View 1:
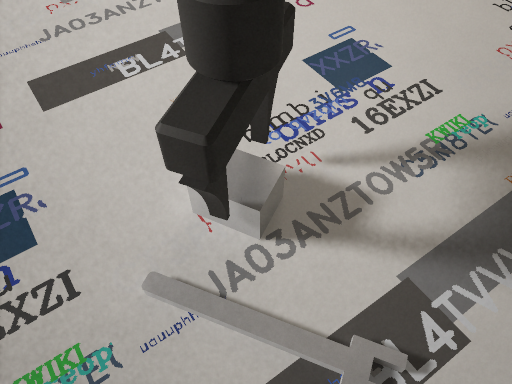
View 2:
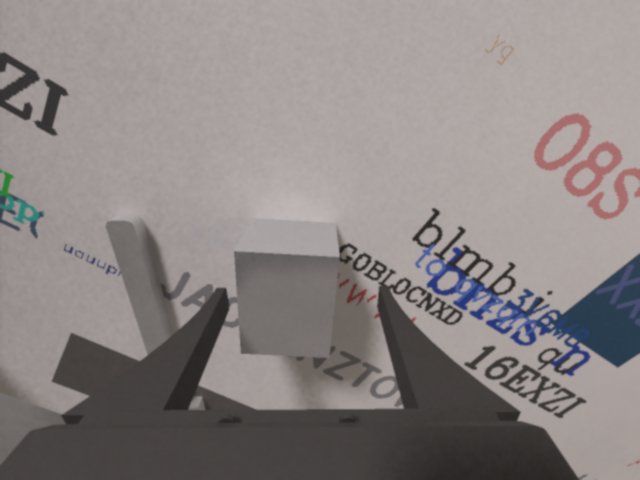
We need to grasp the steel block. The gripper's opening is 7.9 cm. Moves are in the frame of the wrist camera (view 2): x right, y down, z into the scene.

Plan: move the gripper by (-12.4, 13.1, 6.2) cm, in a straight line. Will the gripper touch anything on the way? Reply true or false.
true

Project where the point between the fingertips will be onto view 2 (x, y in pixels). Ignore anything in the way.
(139, 459)

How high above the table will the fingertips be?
3.0 cm
